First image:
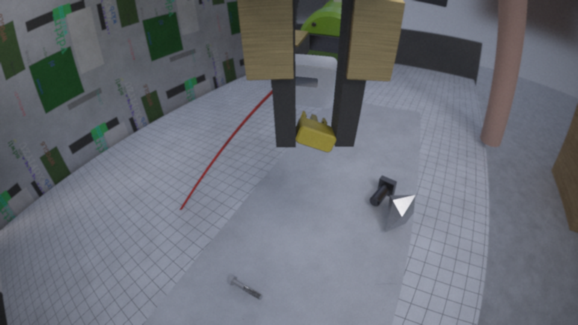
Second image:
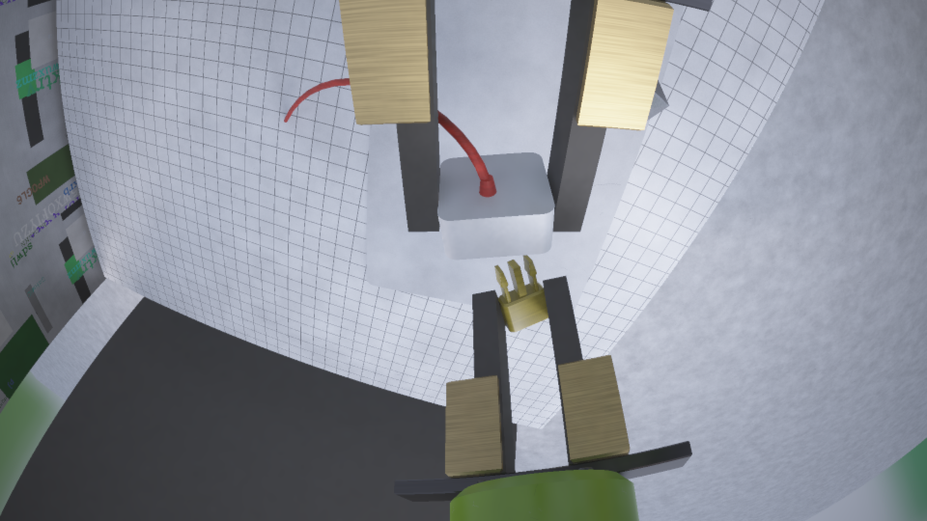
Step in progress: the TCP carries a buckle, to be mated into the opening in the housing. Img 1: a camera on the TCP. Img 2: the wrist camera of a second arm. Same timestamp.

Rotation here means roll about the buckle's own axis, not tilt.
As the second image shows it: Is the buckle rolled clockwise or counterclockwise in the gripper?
counterclockwise

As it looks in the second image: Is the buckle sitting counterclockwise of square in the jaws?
yes

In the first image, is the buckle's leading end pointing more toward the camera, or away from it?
away
